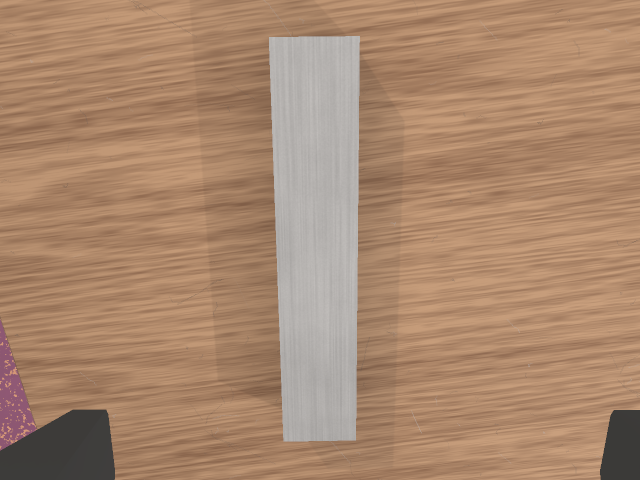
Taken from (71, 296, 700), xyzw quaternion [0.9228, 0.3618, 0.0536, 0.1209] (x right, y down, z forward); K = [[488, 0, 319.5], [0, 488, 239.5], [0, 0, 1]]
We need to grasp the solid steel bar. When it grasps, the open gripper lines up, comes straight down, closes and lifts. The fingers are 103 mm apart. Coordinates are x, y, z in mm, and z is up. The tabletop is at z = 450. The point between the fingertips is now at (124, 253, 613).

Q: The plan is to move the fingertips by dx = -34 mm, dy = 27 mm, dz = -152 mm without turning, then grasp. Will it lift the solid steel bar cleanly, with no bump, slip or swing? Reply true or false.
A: false

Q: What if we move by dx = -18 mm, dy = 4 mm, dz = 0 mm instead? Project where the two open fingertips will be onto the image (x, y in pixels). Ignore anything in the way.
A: (48, 378) and (563, 379)

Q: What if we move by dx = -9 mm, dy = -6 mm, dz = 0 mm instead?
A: (58, 437) and (554, 437)
